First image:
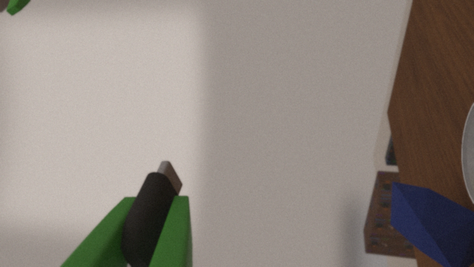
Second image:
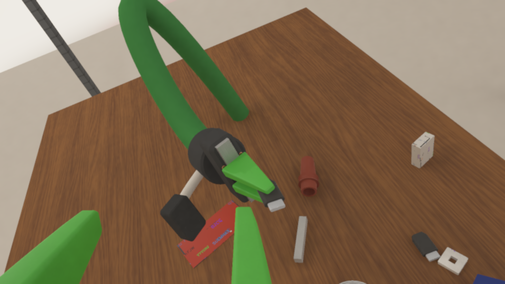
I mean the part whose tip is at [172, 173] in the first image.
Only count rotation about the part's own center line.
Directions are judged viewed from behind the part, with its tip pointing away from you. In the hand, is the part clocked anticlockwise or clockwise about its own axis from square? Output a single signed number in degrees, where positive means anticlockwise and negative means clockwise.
16
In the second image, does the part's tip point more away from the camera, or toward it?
toward
